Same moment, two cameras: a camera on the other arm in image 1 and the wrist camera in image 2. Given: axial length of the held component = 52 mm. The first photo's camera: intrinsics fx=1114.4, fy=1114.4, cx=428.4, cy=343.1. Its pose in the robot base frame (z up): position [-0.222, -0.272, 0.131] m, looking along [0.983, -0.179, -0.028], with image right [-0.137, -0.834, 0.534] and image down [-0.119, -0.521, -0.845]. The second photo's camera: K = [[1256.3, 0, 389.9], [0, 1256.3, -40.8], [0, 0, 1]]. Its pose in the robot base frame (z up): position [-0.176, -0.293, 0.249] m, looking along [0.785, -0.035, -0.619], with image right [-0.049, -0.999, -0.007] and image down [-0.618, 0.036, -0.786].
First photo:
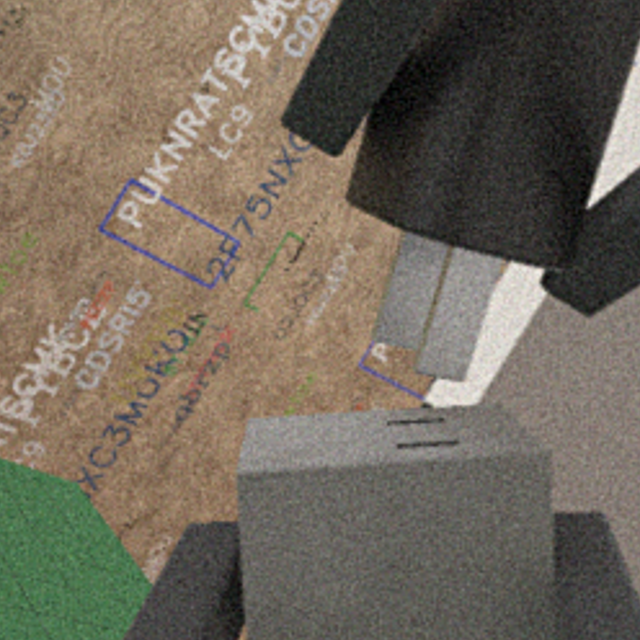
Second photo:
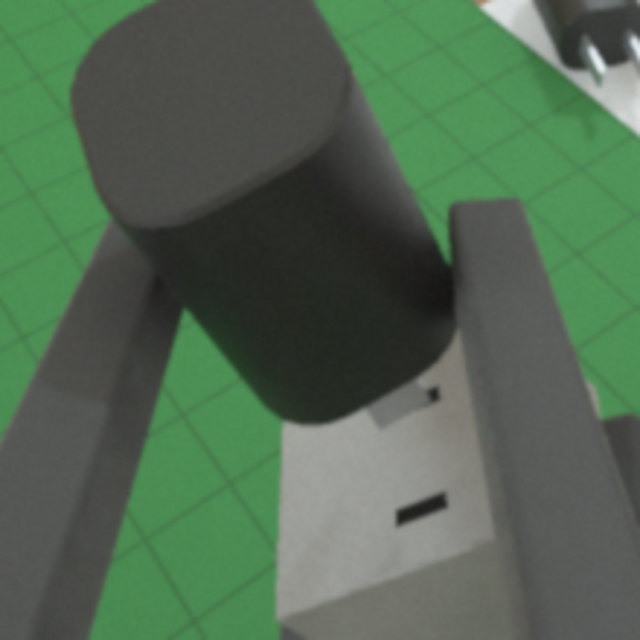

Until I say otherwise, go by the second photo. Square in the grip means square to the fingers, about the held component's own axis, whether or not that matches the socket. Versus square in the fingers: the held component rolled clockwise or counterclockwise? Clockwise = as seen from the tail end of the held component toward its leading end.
Counterclockwise
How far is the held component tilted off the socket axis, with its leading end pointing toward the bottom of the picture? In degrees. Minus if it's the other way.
10
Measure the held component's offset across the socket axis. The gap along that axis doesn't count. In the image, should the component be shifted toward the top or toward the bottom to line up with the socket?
Toward the bottom
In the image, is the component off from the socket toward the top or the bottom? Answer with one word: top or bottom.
top
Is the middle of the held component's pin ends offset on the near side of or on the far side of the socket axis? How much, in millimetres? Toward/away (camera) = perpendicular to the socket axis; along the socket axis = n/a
5.3 mm to the far side
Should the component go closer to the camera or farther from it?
Closer
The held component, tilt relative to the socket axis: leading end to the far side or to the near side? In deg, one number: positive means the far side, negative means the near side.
17
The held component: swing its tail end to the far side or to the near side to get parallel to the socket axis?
Far side
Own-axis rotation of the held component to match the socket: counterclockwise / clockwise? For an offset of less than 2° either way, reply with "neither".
Clockwise
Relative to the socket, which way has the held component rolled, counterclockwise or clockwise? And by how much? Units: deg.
19° counterclockwise
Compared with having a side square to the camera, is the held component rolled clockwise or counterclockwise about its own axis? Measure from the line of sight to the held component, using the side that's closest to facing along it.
Clockwise
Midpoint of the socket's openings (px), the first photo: [421, 432]
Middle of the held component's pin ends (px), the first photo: [415, 360]
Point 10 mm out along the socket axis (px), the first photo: [417, 344]
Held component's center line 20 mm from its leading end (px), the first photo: [464, 197]
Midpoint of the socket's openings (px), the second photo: [418, 454]
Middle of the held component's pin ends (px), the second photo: [381, 365]
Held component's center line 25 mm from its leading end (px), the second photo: [309, 249]
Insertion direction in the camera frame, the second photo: [0.58, 0.62, 0.53]
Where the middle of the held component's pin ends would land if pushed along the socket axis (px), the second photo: [417, 393]
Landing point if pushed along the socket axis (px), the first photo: [417, 419]
